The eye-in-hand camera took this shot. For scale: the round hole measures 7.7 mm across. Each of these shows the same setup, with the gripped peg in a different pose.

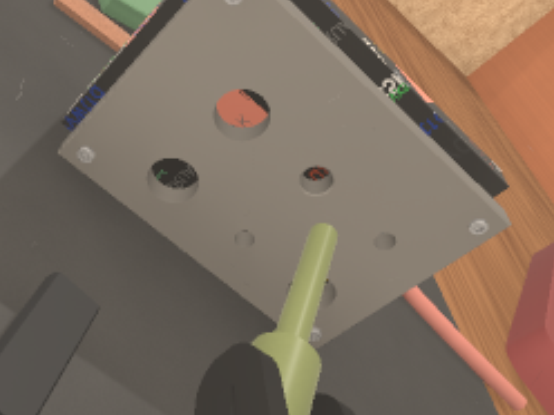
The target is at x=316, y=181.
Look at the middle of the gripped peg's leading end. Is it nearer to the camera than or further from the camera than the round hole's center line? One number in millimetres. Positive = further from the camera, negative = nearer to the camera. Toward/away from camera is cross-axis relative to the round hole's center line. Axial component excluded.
2.5

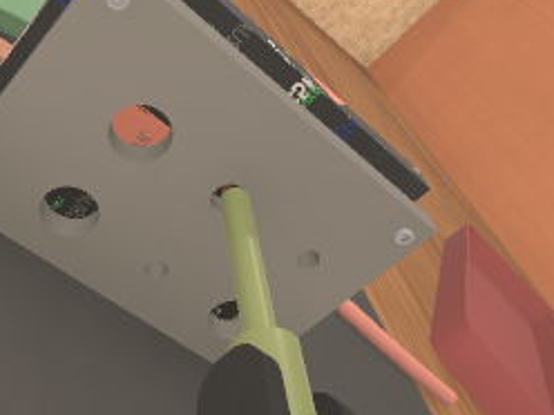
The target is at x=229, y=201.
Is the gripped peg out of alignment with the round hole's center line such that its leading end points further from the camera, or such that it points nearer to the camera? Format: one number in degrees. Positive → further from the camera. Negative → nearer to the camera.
-10
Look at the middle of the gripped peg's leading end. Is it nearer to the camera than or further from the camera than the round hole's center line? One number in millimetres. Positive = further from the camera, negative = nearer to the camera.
-0.9

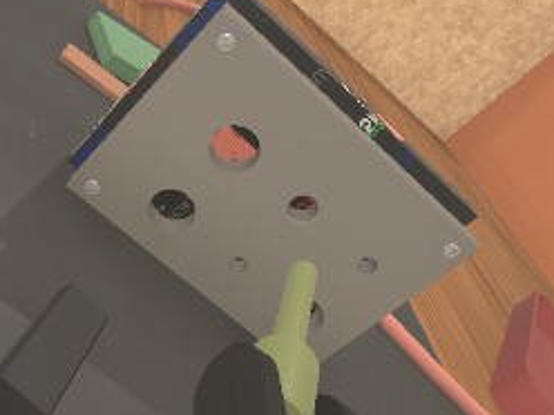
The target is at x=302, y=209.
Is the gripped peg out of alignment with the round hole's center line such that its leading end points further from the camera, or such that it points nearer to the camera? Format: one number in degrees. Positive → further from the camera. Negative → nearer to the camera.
9
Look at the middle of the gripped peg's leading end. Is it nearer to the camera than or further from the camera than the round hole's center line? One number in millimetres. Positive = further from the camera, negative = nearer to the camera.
1.2

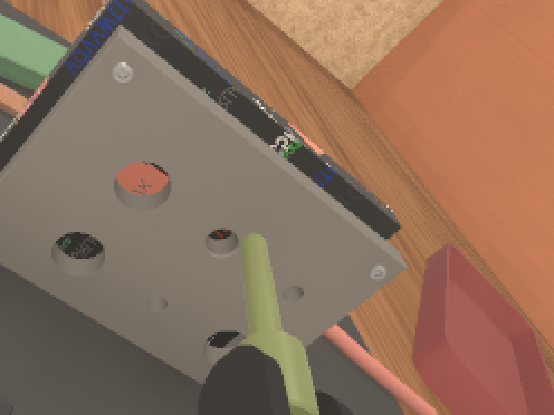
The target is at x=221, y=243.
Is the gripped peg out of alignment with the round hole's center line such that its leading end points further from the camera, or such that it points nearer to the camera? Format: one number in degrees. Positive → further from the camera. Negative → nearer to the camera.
5
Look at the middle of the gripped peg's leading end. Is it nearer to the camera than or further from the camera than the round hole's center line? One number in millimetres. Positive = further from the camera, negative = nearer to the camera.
-4.5

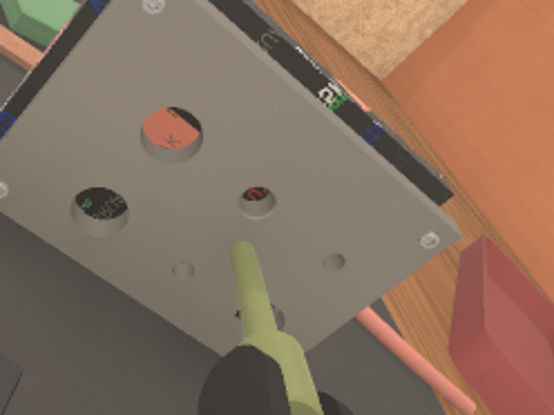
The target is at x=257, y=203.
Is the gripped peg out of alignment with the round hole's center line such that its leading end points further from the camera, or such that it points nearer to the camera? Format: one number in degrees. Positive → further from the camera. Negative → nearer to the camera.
7
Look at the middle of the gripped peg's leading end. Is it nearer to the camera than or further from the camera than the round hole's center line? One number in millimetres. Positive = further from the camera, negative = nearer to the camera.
11.5

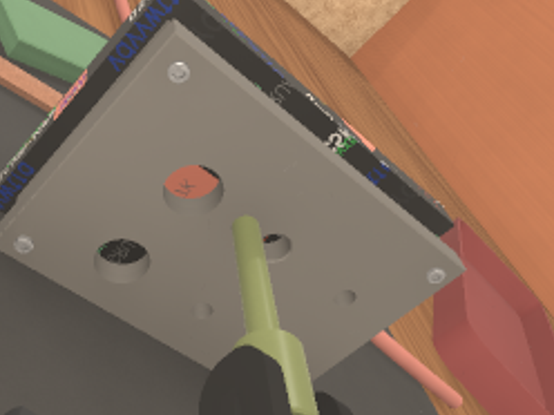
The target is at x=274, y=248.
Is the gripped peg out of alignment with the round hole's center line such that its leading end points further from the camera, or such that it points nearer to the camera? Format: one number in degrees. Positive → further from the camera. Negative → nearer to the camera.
2
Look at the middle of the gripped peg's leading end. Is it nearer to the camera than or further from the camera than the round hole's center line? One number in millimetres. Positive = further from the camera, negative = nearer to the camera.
-8.2

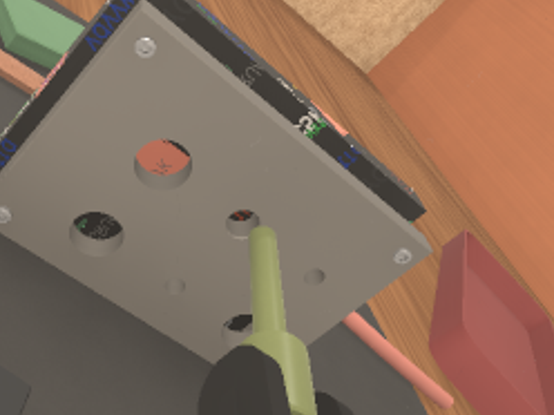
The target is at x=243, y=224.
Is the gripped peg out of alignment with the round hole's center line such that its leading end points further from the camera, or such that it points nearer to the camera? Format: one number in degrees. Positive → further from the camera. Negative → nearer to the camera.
4
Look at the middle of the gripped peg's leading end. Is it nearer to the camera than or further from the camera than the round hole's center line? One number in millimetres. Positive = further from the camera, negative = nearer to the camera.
-1.6

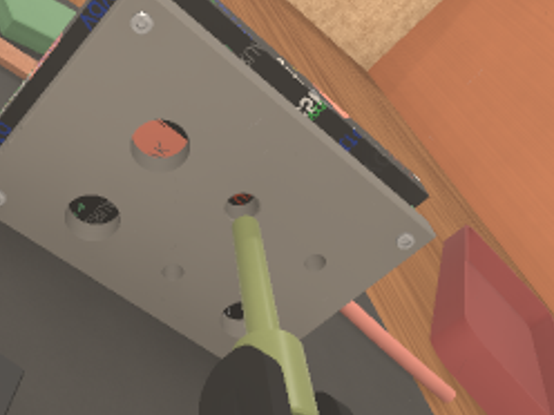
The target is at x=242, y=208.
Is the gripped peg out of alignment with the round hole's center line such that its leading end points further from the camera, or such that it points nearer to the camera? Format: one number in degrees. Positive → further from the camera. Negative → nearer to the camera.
0
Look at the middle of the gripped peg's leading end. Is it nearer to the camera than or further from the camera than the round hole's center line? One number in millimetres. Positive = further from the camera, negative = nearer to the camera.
0.0
